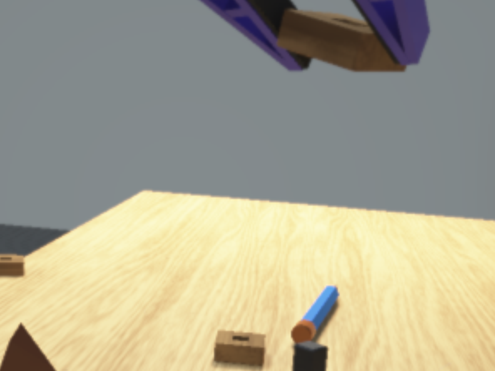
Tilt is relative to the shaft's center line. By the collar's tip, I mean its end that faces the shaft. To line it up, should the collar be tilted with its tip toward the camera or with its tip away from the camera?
Tilt it 10° with its tip toward the camera.

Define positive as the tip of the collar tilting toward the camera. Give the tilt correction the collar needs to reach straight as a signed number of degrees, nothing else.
10

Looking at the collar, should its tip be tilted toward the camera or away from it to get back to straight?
toward

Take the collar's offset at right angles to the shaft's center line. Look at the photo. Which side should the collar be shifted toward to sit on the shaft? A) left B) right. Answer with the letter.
A

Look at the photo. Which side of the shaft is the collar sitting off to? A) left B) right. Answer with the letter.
B

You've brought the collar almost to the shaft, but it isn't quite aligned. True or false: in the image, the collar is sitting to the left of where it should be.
False

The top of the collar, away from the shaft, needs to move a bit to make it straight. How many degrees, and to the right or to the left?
9° to the left

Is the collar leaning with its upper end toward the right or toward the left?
Its upper end is leaning toward the right.

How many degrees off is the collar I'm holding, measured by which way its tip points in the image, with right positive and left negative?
-9°
